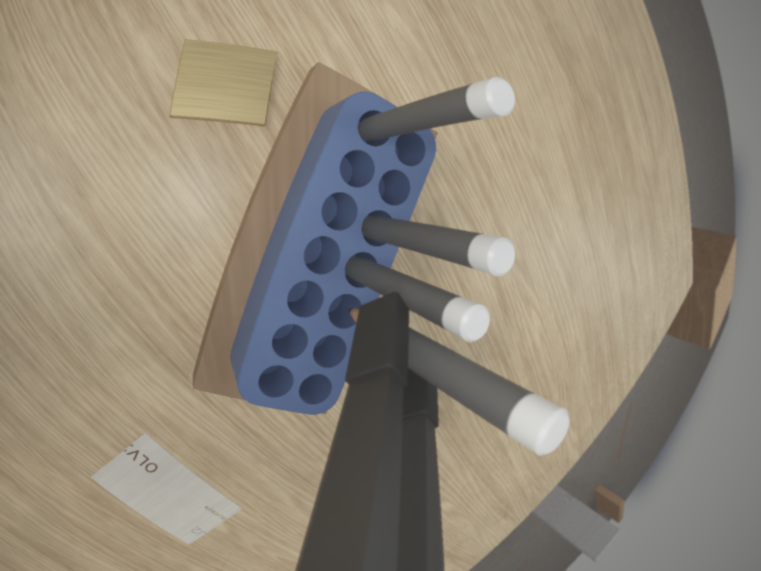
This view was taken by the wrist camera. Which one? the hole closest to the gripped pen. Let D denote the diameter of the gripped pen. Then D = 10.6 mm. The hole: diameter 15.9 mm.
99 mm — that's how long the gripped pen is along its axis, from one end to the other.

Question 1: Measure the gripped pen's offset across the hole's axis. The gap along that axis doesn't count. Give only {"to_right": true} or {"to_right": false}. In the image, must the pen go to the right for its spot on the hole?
{"to_right": true}

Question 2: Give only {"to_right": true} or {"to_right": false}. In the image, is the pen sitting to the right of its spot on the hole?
{"to_right": false}

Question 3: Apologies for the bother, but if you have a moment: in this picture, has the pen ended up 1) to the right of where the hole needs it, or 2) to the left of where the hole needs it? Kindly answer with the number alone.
2

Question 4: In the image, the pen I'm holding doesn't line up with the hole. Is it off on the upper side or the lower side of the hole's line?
upper

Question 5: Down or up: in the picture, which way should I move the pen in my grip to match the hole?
down

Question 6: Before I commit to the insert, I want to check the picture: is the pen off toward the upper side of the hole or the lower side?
It's off toward the upper side in the picture.
